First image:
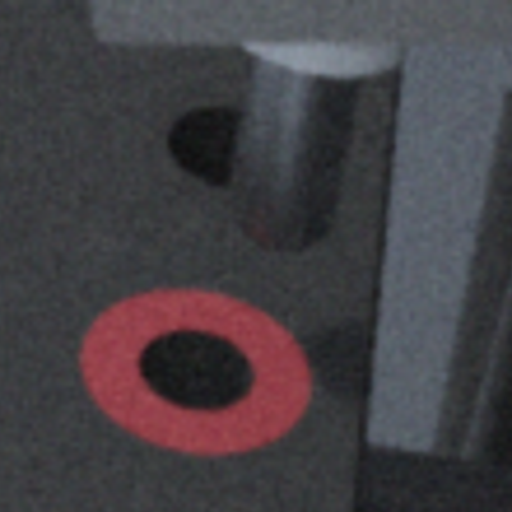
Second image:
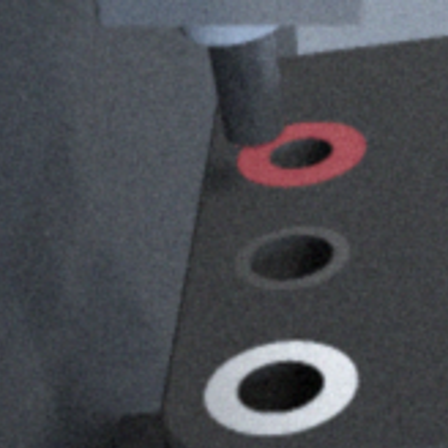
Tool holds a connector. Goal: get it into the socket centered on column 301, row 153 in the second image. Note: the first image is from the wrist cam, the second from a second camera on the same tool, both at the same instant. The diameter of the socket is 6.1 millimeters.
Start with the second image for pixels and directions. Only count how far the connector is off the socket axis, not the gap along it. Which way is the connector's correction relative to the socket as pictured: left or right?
Right
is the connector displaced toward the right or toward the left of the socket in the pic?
toward the left
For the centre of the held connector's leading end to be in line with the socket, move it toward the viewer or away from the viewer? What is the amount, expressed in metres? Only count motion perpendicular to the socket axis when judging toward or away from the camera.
0.0054 m away
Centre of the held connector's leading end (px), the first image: (278, 229)
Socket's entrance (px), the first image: (196, 370)
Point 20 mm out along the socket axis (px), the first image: (247, 16)
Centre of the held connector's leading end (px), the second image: (256, 136)
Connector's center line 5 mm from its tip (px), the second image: (247, 82)
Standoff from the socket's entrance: 0.0049 m
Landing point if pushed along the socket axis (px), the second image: (264, 188)
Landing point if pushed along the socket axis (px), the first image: (265, 306)
